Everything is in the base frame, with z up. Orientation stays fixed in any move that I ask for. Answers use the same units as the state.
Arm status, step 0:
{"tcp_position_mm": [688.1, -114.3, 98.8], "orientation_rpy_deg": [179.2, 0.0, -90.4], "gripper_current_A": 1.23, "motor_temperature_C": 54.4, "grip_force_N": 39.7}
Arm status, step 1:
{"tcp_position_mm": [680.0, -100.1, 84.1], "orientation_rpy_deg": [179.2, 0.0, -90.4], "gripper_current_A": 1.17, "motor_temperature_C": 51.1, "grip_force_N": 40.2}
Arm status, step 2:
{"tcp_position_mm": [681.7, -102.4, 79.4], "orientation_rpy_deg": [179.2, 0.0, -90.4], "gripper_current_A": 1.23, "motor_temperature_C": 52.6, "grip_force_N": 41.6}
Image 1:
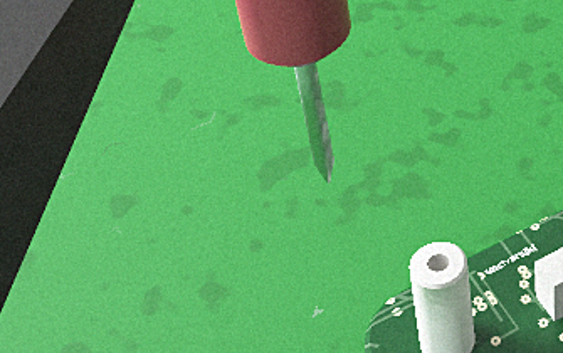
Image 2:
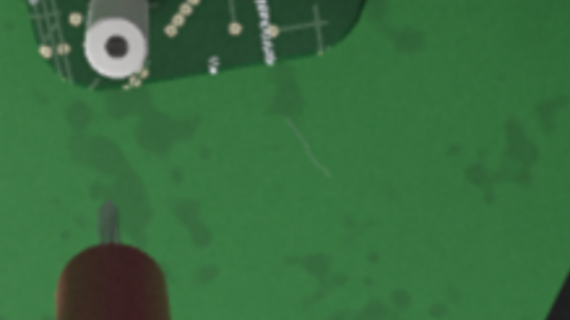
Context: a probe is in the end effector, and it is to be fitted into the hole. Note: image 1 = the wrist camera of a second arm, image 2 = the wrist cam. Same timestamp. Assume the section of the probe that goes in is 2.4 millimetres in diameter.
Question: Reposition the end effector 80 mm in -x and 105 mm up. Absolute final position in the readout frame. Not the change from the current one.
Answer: [601.7, -102.4, 184.4]

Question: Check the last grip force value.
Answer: 41.6 N

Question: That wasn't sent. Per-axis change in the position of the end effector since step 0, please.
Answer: [-6.4, 11.9, -19.4]
